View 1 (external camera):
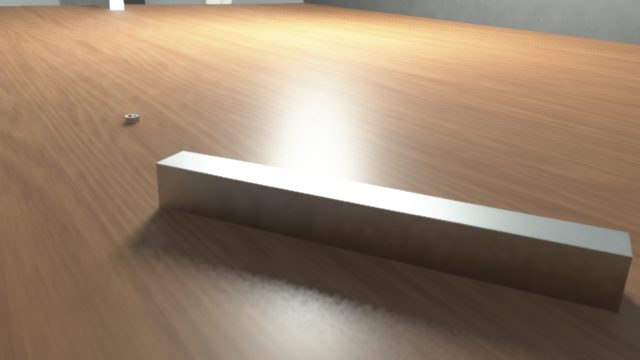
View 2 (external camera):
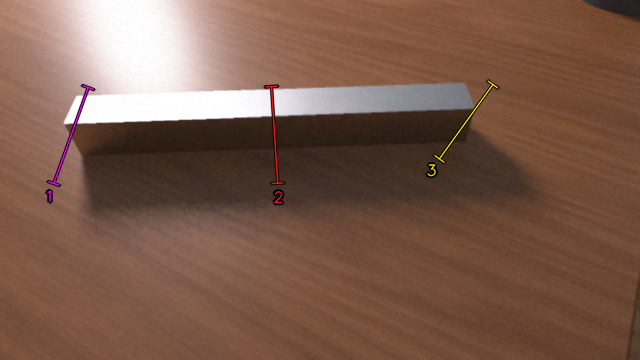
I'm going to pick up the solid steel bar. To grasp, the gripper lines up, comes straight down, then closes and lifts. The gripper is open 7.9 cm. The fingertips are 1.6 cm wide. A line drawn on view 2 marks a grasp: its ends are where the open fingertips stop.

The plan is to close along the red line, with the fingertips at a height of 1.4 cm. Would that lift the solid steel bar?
Yes
